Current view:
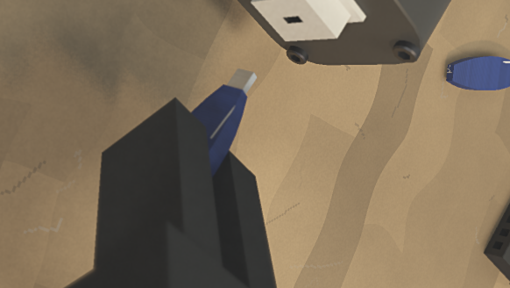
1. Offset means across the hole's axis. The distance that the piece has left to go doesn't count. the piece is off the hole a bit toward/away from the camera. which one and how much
away, 3 mm
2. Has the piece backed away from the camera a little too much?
Yes
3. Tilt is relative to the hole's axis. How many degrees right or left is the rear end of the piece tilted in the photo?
1.9° left.
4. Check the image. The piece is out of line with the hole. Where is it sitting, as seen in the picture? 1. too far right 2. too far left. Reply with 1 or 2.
2
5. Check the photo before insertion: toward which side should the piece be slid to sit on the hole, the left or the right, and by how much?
The right, 2 mm
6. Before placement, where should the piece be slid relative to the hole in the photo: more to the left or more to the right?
It should be slid more to the right.
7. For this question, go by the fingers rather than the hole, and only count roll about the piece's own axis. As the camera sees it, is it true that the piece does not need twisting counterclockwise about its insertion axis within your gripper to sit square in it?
No
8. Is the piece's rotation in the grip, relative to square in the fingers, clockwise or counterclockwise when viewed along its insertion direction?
Clockwise
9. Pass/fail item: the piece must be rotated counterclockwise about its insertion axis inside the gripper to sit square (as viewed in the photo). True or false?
True
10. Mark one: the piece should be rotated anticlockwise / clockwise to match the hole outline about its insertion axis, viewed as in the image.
anticlockwise
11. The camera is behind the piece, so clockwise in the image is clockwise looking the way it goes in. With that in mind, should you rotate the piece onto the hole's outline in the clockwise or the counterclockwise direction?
Rotate it in the counterclockwise direction.
